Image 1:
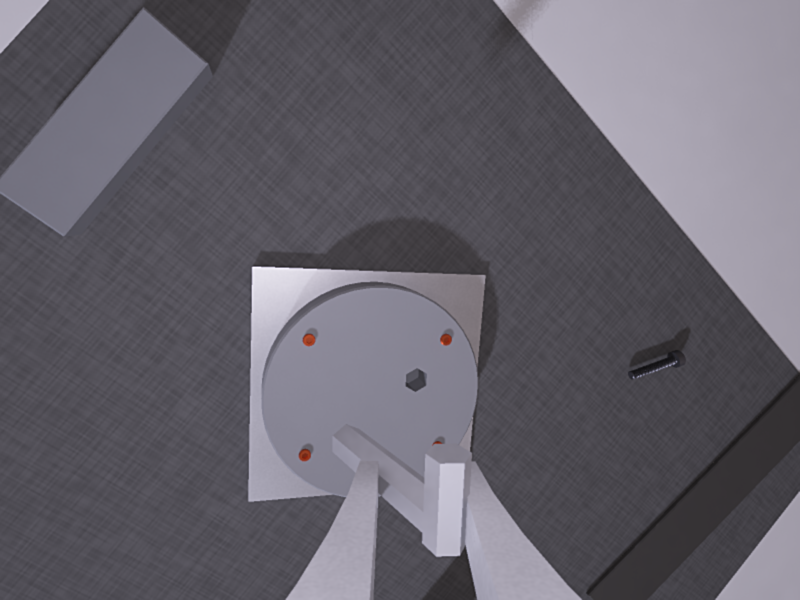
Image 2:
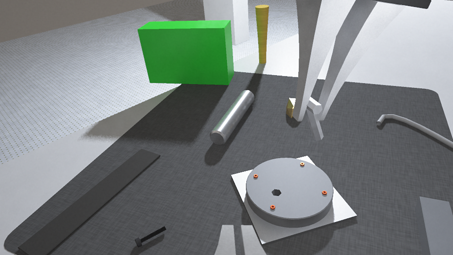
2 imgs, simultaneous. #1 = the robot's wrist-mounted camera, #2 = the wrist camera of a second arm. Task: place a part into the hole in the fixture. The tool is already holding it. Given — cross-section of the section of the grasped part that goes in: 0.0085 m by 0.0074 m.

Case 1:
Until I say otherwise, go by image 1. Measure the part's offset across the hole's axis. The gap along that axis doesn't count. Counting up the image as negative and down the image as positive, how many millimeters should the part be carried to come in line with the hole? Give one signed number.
+5.9 mm
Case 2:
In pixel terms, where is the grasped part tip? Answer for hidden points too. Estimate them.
(344, 439)
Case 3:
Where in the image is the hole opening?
(416, 380)
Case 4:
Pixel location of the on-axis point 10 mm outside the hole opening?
(424, 388)
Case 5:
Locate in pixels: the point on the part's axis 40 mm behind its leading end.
(448, 524)
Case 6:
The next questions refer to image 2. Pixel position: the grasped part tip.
(318, 137)
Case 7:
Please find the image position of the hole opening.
(276, 192)
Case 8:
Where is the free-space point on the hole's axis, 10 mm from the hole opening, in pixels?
(276, 184)
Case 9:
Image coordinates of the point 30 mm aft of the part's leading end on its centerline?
(310, 110)
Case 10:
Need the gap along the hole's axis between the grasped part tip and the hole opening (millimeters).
55.0 mm
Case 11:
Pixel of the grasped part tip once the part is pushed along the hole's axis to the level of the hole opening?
(313, 185)
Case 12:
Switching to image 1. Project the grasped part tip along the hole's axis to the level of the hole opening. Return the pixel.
(320, 372)
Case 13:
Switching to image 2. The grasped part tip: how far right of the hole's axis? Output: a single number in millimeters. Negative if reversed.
32.8
